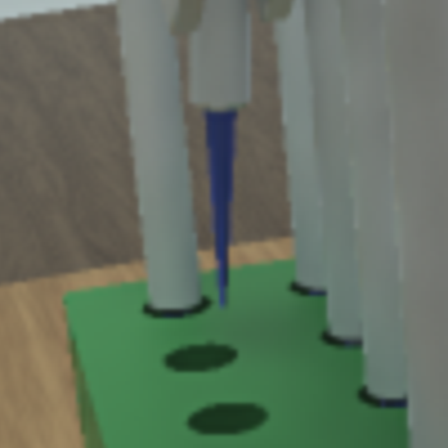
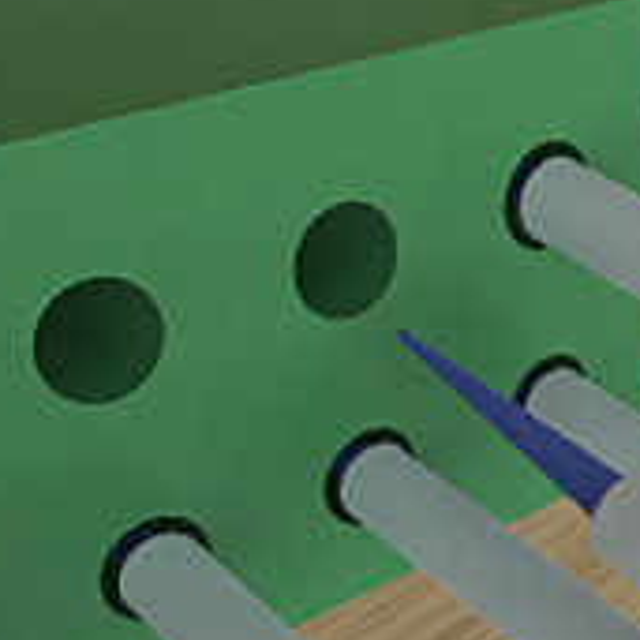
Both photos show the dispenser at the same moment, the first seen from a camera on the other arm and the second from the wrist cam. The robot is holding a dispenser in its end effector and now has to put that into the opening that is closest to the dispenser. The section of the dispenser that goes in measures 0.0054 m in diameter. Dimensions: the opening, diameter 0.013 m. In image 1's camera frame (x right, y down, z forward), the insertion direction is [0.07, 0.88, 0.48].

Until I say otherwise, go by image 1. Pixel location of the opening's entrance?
[200, 357]
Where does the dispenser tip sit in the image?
[223, 306]
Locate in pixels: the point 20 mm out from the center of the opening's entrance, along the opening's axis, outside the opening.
[188, 247]
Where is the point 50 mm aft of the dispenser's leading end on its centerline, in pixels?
[219, 16]
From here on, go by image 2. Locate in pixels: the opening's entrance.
[346, 261]
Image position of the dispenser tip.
[401, 333]
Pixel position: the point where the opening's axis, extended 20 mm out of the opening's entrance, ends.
[463, 338]
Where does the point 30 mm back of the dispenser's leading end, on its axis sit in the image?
[587, 481]
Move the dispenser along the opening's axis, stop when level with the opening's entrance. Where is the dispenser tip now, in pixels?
[354, 302]
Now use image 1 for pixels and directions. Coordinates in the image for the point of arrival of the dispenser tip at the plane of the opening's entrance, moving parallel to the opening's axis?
[227, 352]
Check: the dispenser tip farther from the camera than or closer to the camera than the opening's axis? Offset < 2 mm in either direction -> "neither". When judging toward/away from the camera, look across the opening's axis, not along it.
neither
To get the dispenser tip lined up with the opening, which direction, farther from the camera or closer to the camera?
Closer
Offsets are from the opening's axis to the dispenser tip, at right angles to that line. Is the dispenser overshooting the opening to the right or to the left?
right
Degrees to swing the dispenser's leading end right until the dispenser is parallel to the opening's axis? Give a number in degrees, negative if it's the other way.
5
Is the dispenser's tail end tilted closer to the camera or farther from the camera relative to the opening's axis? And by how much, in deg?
Farther, 1 degree
